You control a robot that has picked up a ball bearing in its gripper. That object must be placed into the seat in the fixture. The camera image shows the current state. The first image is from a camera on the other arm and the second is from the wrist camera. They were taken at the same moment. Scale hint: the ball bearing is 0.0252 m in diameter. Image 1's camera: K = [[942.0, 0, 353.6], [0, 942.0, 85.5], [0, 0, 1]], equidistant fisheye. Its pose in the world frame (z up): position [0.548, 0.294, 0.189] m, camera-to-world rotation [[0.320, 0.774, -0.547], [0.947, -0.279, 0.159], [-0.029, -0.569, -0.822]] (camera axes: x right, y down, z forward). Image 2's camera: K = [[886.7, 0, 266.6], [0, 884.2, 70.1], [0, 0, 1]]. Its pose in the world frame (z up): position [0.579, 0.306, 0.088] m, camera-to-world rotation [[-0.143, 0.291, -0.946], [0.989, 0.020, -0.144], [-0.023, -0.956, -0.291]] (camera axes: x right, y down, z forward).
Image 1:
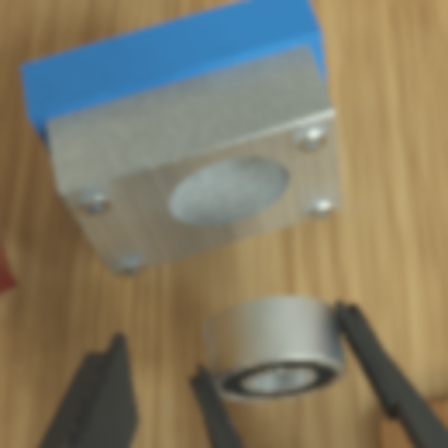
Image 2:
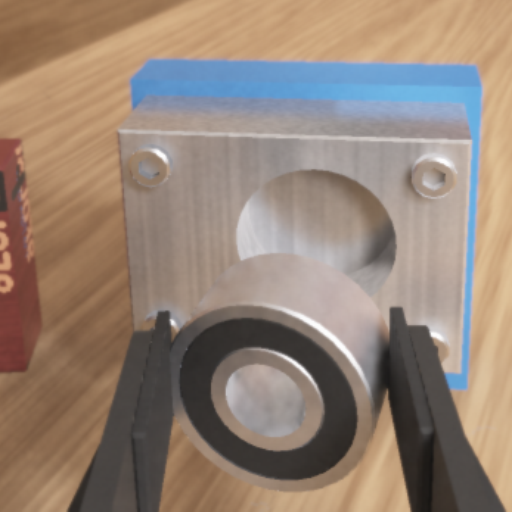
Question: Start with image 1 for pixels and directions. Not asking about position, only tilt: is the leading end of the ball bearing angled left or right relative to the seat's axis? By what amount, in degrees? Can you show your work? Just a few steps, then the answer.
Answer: Leading end at (271, 322)
10 mm back along its center line: (278, 372)
If it were straight, that would be at (287, 370)
The difference has a component of 9.2 px left
At about 5.44 px/mm, that's 9.2 / 5.44 = 1.7 mm
Its back end leans asin(1.7 / 10) = 10° that way, so its leading end points right
Answer: Right, 10°
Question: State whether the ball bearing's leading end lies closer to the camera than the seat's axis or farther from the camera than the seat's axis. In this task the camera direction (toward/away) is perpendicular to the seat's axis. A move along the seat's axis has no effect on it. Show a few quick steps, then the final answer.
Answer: Image 1: leading end at (271, 322), seat at (230, 193)
Image 2: leading end at (294, 343), seat at (315, 243)
Let g be the gap along the axis, d the offset away from image 1's camera, and s the offset to the right in image 1
s ≈ 0.1 mm
In image 1 it looks 25.6 mm out along the axis: 0.87 g + 0.49 d = 25.6
In image 2 it looks 12.7 mm out along the axis: 0.48 g + 0.86 d - 0.16 s = 12.7
Solving: g = 30.8 mm, d = -2.4 mm
Answer: Closer
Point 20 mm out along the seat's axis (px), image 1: (256, 278)
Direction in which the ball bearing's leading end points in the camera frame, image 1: [-0.16, -0.81, 0.57]
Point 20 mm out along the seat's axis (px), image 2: (302, 312)
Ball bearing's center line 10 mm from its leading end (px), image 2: (269, 392)
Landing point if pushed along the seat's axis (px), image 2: (316, 230)
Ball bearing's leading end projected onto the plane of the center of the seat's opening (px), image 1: (229, 187)
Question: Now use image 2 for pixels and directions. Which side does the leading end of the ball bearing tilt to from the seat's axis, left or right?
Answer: Right
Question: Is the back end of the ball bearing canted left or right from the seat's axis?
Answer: Left
